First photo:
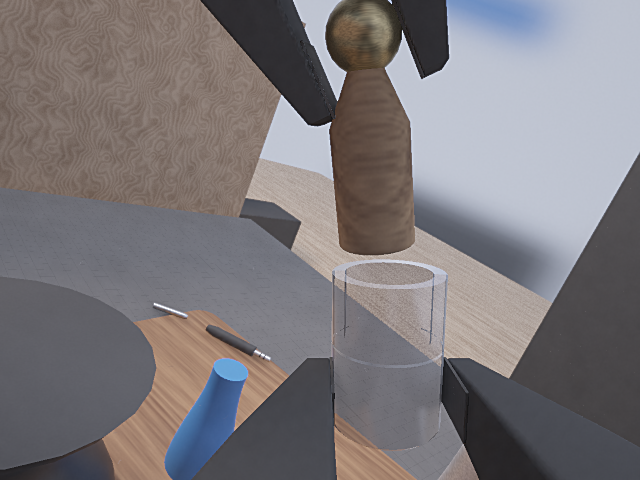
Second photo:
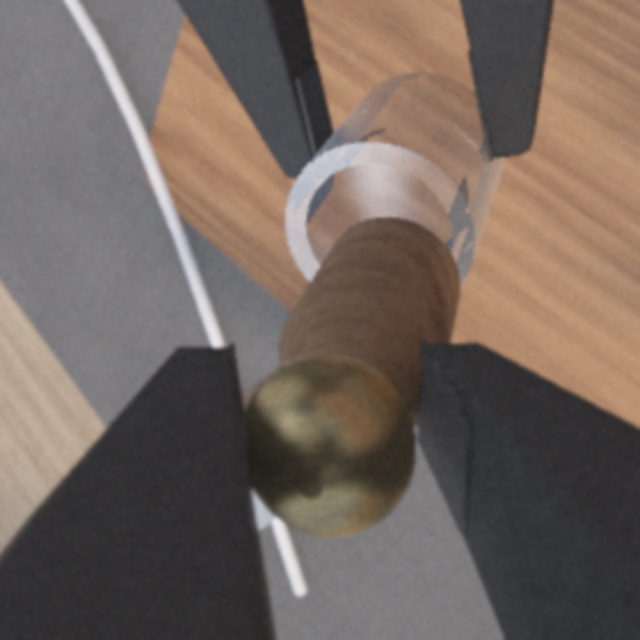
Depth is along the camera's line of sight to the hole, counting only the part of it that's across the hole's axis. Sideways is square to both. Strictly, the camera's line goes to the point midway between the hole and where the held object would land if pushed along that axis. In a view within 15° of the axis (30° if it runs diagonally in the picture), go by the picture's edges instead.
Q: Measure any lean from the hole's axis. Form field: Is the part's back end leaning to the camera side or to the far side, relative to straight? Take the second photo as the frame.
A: The back end leans 8° to the camera side.
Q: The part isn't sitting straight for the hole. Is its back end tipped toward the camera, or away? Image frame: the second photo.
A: Toward
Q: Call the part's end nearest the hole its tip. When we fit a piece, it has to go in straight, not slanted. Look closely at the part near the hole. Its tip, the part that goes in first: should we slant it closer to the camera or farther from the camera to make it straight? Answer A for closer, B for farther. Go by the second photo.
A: A
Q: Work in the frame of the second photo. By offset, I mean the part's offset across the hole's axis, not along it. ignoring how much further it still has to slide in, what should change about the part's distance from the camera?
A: make it closer
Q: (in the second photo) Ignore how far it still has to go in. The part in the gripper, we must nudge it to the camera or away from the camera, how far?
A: To the camera, 2 mm.
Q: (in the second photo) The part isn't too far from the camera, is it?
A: Yes, it is.
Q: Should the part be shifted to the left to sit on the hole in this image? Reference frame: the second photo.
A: Yes
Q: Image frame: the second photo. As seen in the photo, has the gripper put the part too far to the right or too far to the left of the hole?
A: It has put it too far to the right.
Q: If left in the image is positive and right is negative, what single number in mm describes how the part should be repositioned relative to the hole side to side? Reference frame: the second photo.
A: +5 mm
